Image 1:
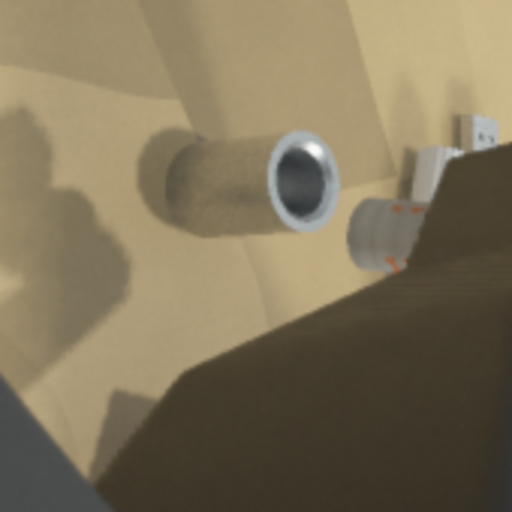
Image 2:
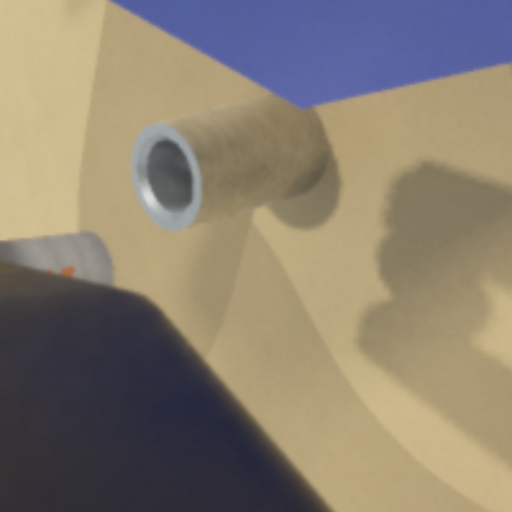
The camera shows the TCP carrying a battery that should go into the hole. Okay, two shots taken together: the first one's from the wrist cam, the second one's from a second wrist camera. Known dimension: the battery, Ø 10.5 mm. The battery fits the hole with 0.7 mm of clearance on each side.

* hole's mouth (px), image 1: (305, 181)
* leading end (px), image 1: (365, 233)
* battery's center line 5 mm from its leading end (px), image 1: (395, 236)
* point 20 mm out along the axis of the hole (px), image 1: (401, 173)
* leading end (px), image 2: (92, 270)
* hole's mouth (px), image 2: (164, 178)
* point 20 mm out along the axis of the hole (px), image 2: (52, 208)
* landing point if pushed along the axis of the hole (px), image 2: (245, 224)
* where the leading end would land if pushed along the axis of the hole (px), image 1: (239, 239)
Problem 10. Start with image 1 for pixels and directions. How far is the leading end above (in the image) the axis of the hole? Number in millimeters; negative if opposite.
-9
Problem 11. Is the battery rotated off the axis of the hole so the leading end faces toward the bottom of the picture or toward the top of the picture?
up
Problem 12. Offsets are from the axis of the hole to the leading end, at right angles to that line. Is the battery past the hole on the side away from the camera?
No
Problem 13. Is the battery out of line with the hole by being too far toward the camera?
Yes
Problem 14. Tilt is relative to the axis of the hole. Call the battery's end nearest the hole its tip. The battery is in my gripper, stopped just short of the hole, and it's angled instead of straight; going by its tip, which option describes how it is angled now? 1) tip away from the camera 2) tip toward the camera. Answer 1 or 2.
2
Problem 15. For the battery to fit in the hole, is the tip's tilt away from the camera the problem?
No
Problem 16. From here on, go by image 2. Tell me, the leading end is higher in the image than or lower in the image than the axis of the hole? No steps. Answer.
lower
